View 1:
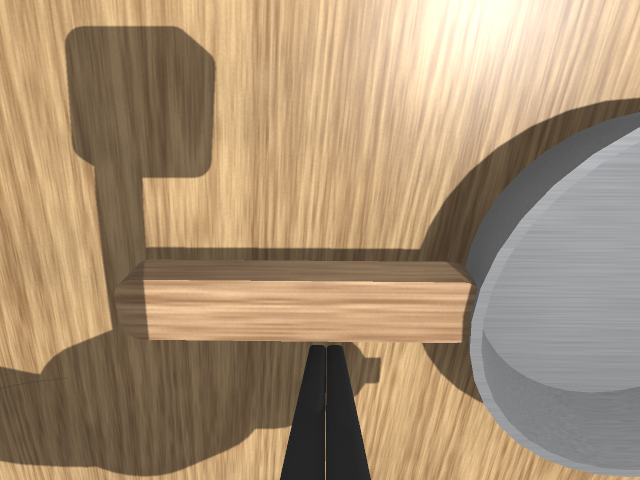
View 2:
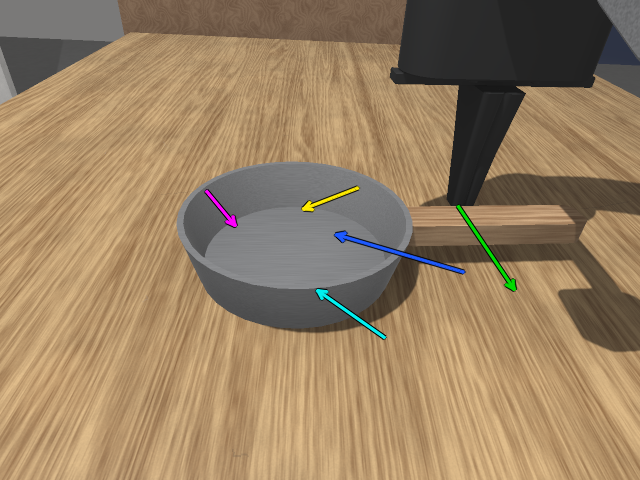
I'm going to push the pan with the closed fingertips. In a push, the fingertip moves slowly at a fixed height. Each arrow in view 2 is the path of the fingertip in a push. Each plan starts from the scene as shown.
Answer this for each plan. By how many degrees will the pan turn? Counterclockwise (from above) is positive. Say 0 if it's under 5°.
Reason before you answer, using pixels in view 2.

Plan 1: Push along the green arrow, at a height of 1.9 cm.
Center of mass: [312, 242]
Path: [458, 206] to [514, 289]
Looking along the push, its line passes 9.9 cm left of the center of mass.
Pushing on the left turns it clockwise.
Answer: -35

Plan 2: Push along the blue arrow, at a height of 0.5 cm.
Center of mass: [312, 242]
Path: [463, 272] to [336, 234]
Looking along the push, its line passes 2.3 cm right of the center of mass.
Pushing on the right turns it counterclockwise.
Answer: 25
